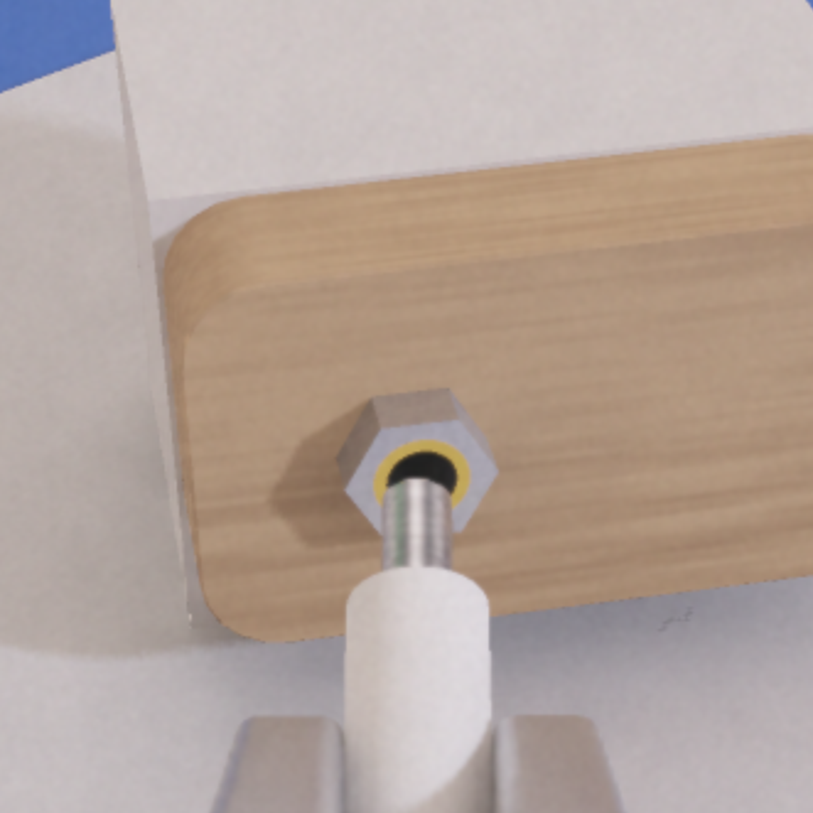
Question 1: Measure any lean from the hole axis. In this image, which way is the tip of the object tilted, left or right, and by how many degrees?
Right, 13 degrees

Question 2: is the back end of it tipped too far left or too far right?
left

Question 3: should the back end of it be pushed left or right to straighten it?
right

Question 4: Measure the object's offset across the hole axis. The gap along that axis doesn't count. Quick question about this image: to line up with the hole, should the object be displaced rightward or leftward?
It should be displaced rightward.

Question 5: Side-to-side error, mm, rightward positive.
-0.7 mm

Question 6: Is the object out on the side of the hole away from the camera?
No

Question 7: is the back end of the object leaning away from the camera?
yes

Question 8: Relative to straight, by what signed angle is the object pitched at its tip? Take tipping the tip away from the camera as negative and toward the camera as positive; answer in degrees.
+15°

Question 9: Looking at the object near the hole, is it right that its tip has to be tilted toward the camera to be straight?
No
